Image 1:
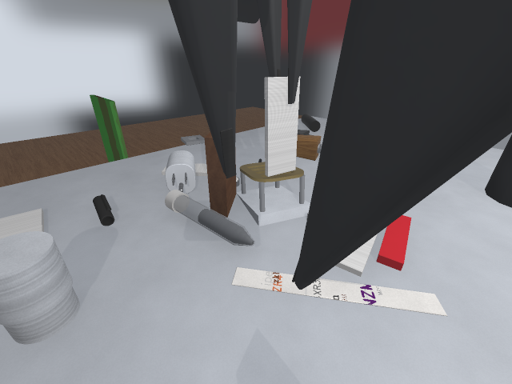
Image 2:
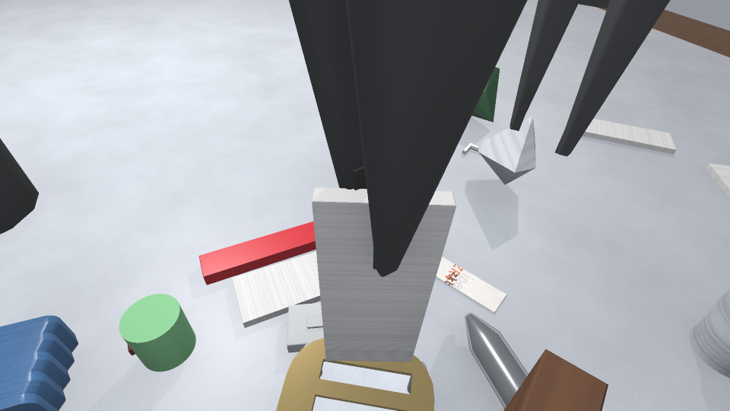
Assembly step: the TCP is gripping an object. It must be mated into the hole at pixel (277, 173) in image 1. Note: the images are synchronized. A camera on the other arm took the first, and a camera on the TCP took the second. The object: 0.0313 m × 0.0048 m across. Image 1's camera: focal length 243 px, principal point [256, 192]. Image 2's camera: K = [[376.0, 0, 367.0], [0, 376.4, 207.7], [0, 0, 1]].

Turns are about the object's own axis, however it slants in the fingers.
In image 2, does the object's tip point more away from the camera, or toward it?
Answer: away

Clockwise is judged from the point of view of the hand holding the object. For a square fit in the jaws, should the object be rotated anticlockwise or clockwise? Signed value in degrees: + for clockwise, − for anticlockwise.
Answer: -29

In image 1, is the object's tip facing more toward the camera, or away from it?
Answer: away
